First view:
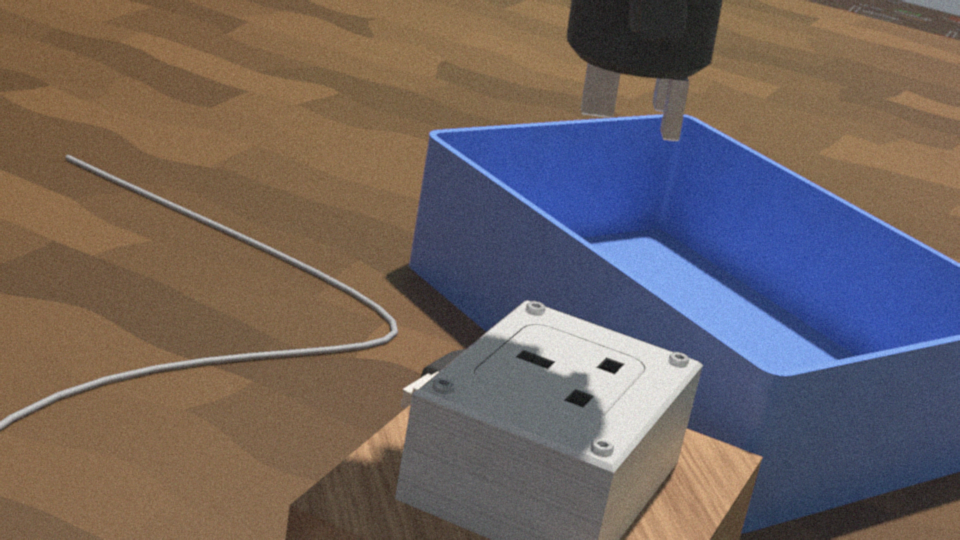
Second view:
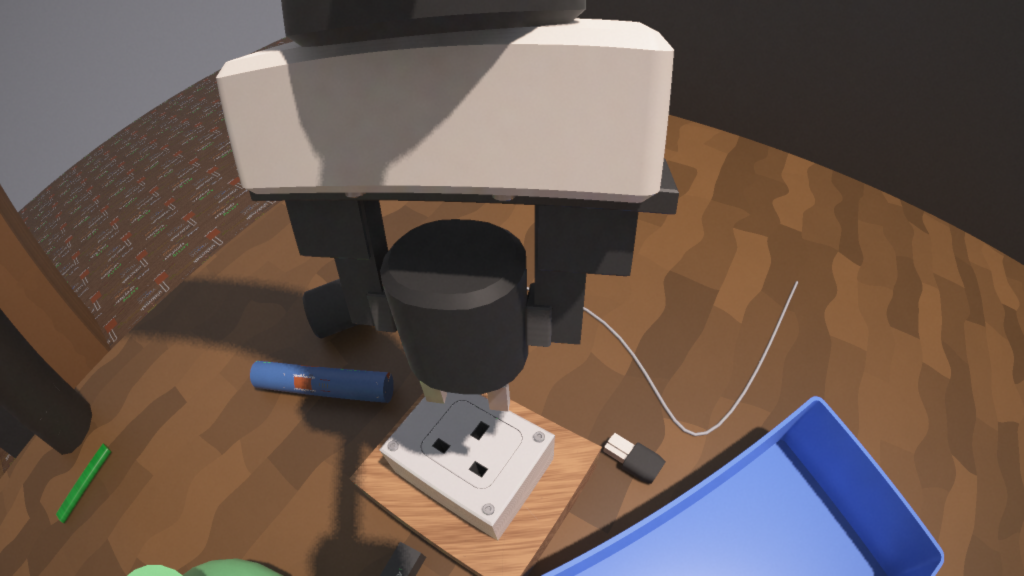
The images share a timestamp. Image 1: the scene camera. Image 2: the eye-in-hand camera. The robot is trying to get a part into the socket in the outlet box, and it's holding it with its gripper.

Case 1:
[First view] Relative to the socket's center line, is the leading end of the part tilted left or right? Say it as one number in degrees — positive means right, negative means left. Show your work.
Leading end at (626, 117)
10 mm back along its center line: (633, 79)
If it were straight, that would be at (635, 79)
The difference has a component of 1.9 px left
At about 4.11 px/mm, that's 1.9 / 4.11 = 0.5 mm
Its tail end leans asin(0.5 / 10) = 3° that way, so its leading end points right
Final answer: +3
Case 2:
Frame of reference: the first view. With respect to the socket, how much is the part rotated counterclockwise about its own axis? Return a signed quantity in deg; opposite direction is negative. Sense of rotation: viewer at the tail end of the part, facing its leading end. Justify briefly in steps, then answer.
Across its leading end, its midline runs from (580, 112) to (672, 123)
Matched to the socket, that would run from (584, 106) to (670, 128)
So it's rolled about 25° counterclockwise
Final answer: +25
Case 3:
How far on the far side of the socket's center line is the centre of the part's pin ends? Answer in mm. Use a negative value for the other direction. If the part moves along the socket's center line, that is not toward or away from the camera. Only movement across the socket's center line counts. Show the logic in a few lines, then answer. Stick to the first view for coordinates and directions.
The first view: leading end at (626, 117), socket at (561, 369)
The second view: leading end at (473, 379), socket at (471, 442)
Let g be the gap along the axis, d the offset away from the first view's camera, and s the offset to the right in the first view
s ≈ 2.9 mm
In the first view it looks 64.0 mm out along the axis: 0.89 g + 0.46 d = 64.0
In the second view it looks 7.4 mm across the axis (right is positive): 0.83 d - 0.56 s = 7.4
Solving: g = 66.3 mm, d = 10.9 mm
Final answer: +10.9
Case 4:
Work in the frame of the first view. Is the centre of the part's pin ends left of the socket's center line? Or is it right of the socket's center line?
right
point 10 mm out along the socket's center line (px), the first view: (568, 335)
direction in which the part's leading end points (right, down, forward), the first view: [-0.12, 0.90, 0.41]
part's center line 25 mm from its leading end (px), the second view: (465, 334)
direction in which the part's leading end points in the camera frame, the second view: [0.04, 0.71, 0.70]
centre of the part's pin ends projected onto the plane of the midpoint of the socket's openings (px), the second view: (490, 453)
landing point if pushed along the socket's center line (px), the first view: (576, 352)
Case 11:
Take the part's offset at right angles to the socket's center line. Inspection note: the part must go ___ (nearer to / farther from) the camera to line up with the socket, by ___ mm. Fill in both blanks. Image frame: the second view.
Farther from, 8.2 mm
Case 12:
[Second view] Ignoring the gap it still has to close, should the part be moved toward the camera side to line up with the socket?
No
